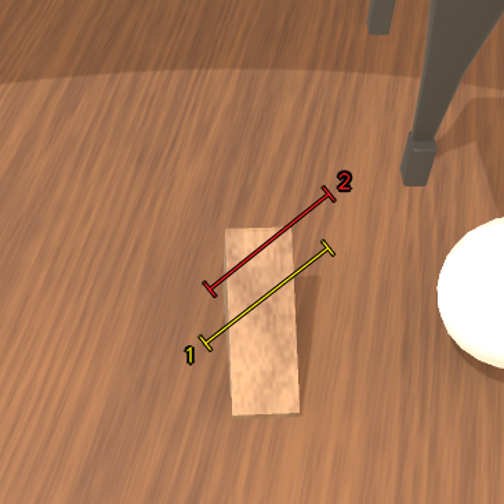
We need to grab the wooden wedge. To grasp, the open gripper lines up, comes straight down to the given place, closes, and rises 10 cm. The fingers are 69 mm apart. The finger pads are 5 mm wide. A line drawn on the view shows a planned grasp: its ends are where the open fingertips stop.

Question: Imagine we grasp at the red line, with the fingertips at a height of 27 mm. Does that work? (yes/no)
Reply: no
